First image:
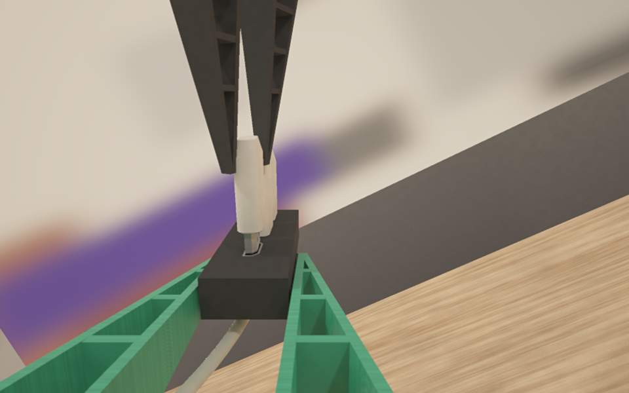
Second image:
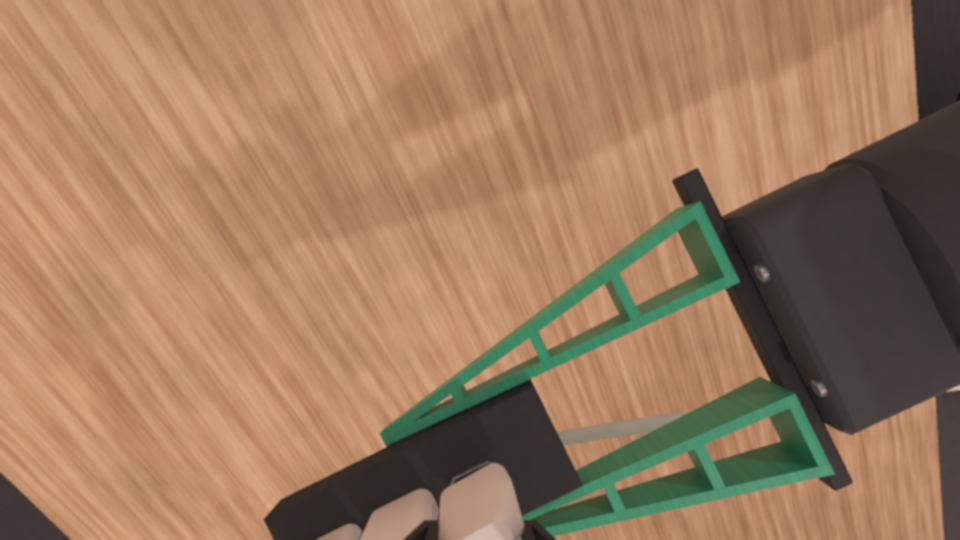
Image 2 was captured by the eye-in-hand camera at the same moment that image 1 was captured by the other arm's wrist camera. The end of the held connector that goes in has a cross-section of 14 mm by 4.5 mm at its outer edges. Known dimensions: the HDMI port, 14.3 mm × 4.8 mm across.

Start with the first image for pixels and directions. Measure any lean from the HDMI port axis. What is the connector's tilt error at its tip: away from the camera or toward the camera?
The tip is off by 2° away from the camera.

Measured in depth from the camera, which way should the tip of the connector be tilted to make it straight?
Toward the camera

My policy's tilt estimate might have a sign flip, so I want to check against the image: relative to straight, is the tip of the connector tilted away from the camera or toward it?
The tip is tilted away from the camera.

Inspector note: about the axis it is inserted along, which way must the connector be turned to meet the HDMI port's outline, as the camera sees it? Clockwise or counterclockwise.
clockwise

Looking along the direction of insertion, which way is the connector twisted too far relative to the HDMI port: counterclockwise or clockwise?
counterclockwise
